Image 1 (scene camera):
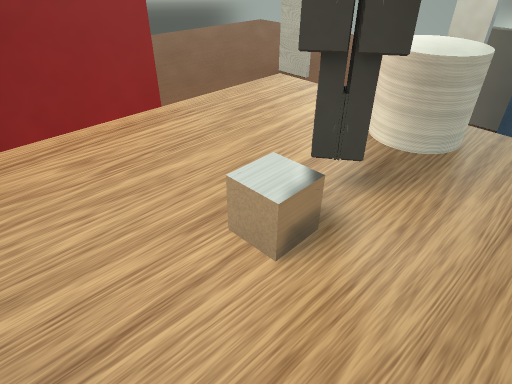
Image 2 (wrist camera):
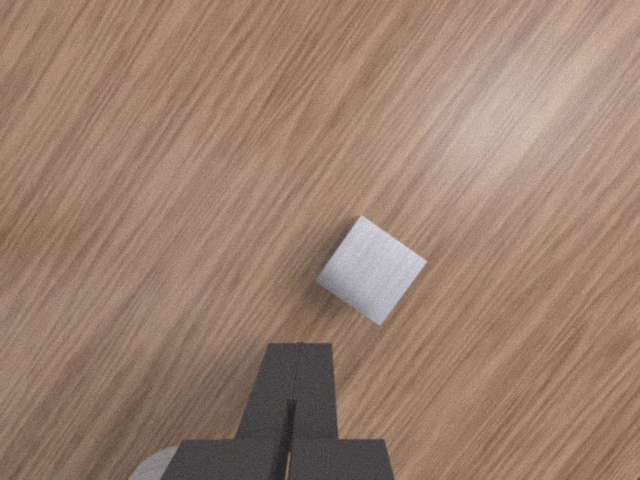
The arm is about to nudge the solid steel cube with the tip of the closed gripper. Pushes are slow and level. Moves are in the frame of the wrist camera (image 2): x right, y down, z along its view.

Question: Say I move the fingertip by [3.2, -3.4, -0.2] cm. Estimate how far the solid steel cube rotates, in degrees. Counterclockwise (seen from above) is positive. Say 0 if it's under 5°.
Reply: 36

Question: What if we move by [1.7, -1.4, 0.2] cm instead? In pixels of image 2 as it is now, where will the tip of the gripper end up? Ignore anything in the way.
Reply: [338, 329]

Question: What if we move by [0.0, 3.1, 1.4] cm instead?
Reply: [302, 413]

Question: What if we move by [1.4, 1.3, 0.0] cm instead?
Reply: [332, 391]

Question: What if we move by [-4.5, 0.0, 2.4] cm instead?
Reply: [218, 342]

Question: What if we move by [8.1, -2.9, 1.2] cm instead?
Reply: [466, 292]
